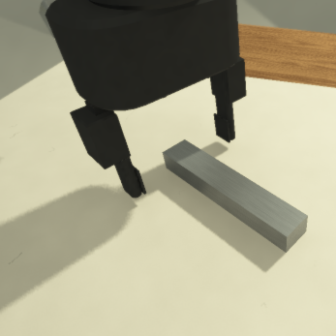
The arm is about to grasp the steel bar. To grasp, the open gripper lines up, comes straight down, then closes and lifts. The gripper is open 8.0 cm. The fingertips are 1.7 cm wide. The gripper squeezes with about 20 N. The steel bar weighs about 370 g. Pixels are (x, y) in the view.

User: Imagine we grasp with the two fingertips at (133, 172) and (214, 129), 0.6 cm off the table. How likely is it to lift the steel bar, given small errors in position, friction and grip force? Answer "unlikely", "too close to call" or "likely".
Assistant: too close to call
